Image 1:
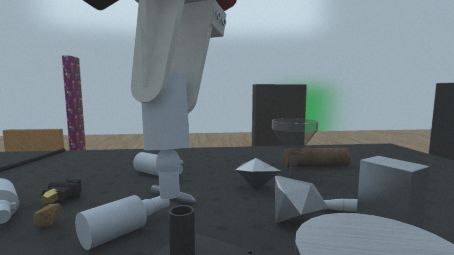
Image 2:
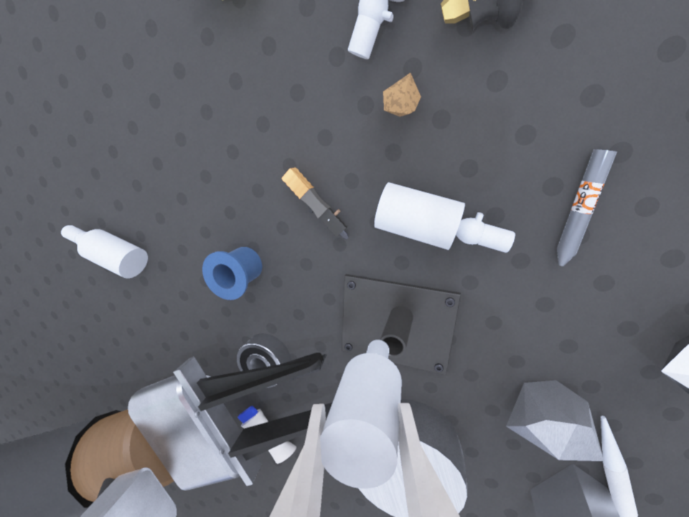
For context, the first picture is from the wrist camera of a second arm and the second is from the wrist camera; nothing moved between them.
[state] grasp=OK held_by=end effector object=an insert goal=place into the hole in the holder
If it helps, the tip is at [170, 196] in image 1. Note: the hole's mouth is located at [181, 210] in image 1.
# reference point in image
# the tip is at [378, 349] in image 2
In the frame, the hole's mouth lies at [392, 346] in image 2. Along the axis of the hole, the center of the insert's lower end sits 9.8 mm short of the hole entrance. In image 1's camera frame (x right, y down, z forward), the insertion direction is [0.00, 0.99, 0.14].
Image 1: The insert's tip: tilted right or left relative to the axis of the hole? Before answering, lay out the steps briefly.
Tip at [170, 196]
50 mm back along its center line: [165, 111]
If it were straight, that would be at [167, 111]
The difference has a component of 2.7 px left
At about 1.79 px/mm, that's 2.7 / 1.79 = 1.5 mm
Its back end leans asin(1.5 / 50) = 2° that way, so its tip points right
=> Right

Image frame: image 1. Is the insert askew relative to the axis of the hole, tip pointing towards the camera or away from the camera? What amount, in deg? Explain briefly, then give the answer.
If it were straight, the insert would be seen about 68° from end-on
It's seen about 78° from end-on
Its back end leans 78 - 68 = 10° away from the camera, so its tip points towards the camera
=> 10° towards

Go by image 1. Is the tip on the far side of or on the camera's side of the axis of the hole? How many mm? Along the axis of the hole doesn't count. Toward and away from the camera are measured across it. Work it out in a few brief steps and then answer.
Image 1: tip at [170, 196], hole at [181, 210]
Image 2: tip at [378, 349], hole at [392, 346]
Let g be the gap along the axis, d the offset away from image 1's camera, and s the offset to the right in image 1
s ≈ -6.5 mm
In image 1 it looks 7.9 mm out along the axis: 0.91 g + 0.41 d + 0.01 s = 7.9
In image 2 it looks 3.7 mm out along the axis: 0.58 g - 0.62 d + 0.52 s = 3.7
Solving: g = 9.8 mm, d = -2.3 mm
=> 2.3 mm to the camera's side

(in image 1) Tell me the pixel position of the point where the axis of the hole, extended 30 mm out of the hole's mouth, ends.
[180, 161]

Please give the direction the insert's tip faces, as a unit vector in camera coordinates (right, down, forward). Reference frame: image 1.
[0.06, 1.00, -0.01]

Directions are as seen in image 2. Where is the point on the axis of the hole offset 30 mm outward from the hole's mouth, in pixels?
[381, 382]

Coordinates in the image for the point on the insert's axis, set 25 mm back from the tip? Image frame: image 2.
[373, 375]

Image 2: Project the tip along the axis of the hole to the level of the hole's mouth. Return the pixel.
[382, 339]

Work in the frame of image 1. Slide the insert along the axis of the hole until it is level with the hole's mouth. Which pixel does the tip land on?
[170, 212]

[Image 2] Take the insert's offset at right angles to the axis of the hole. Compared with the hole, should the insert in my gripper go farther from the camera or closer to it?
It should go farther from the camera.

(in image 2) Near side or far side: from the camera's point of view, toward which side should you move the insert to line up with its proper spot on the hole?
Far side

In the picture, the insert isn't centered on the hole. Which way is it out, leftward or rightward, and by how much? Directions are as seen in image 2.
Leftward, 6.5 mm

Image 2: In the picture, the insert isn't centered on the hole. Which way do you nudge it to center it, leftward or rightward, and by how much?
Rightward, 6.5 mm
